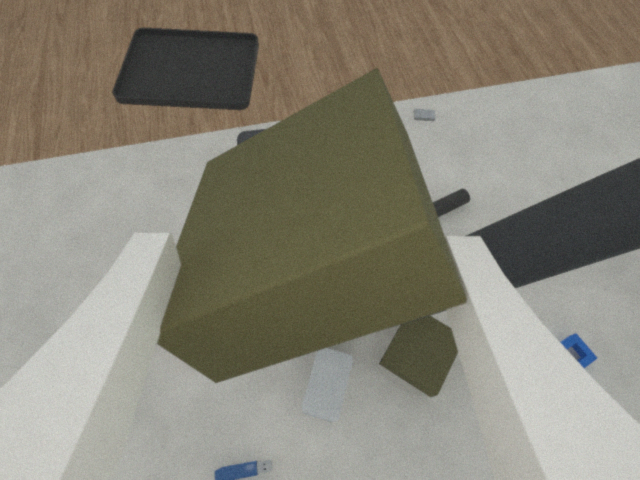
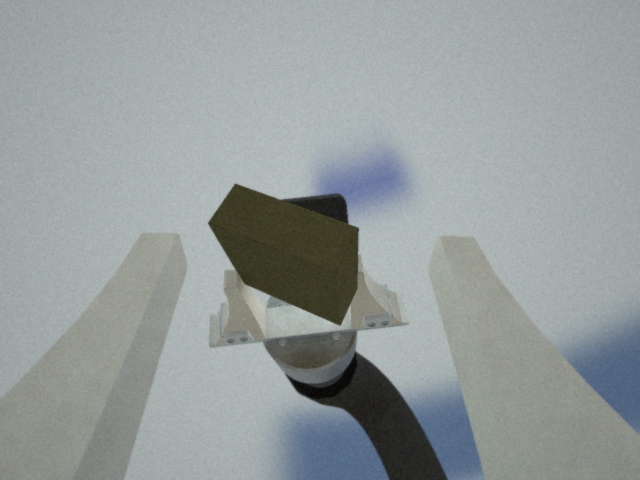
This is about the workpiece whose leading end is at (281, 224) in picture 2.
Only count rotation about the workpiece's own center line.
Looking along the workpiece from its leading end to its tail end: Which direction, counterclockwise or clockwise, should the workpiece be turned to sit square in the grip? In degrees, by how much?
Counterclockwise, 31 degrees

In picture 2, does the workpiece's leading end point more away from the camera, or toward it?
Toward
